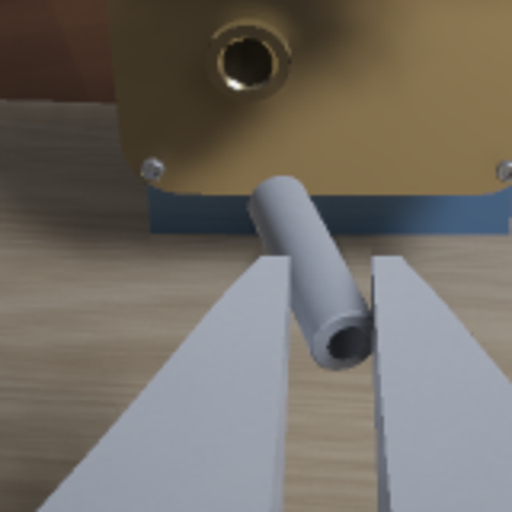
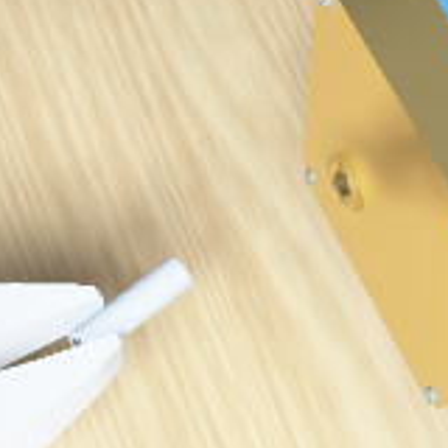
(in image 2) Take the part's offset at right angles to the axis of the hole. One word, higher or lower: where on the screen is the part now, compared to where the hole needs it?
lower

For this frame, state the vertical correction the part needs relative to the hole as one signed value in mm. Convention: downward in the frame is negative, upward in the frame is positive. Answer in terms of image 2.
+5.9 mm

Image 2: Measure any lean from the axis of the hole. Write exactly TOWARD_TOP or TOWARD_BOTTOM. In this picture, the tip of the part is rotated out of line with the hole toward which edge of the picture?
TOWARD_TOP

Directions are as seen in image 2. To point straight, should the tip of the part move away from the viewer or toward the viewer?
toward

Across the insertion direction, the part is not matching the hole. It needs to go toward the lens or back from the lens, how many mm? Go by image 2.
Back from the lens, 4.0 mm.

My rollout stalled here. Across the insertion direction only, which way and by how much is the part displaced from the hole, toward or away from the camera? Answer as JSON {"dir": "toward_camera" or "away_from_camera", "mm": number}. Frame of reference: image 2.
{"dir": "toward_camera", "mm": 4.0}
